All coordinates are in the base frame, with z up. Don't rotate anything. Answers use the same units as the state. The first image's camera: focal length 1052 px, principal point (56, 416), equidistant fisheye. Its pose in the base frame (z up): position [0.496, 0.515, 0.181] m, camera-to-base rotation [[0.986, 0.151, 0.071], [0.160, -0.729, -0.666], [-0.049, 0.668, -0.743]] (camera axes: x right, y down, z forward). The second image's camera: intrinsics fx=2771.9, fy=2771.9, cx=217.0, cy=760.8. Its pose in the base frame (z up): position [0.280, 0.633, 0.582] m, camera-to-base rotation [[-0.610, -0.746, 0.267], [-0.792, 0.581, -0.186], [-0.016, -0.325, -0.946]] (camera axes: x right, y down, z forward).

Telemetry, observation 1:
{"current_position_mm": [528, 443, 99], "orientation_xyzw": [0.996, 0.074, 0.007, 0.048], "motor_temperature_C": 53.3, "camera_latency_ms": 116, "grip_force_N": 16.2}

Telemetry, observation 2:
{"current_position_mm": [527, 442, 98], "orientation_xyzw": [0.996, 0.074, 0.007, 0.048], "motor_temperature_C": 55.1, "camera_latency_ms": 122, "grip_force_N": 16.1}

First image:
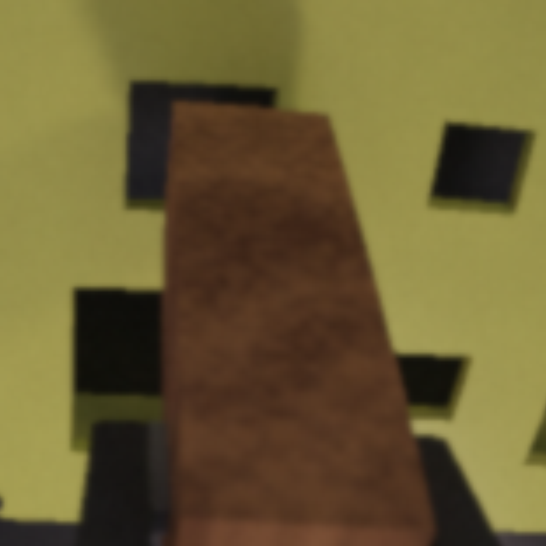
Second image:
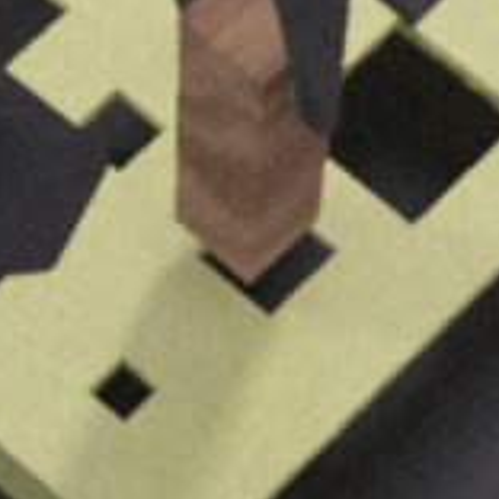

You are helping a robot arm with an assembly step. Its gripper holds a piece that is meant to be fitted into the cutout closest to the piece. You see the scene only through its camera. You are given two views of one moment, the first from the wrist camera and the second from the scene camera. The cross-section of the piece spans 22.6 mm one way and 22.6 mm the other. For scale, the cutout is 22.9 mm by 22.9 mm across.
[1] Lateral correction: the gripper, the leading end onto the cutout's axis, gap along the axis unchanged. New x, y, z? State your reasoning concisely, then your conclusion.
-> Now at [527, 442, 98]
Move by [-6, -1, 0]
x: 527 - 6 = 521
y: 442 - 1 = 441
z: 98 + 0 = 98
So: [521, 441, 98]
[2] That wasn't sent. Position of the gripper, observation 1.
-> [528, 443, 99]
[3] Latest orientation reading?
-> [0.996, 0.074, 0.007, 0.048]
